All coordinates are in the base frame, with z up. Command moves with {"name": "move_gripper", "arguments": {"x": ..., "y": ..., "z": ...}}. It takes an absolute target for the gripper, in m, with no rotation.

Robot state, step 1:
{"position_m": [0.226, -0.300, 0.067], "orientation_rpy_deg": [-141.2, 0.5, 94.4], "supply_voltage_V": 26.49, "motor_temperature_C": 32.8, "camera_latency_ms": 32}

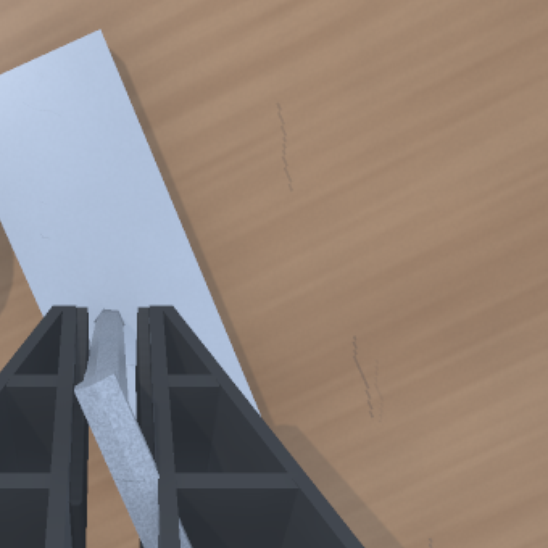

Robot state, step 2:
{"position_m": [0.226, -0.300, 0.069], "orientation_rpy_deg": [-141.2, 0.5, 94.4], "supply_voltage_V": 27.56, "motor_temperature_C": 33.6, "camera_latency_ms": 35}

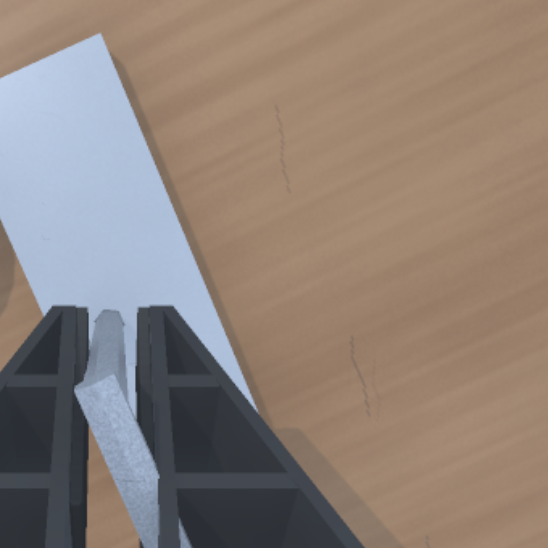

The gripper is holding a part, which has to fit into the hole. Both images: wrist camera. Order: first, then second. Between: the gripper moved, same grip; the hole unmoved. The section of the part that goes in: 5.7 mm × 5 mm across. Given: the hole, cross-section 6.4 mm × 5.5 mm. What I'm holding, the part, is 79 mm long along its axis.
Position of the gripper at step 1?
[0.226, -0.300, 0.067]
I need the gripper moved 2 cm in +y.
{"name": "move_gripper", "arguments": {"x": 0.226, "y": -0.280, "z": 0.069}}
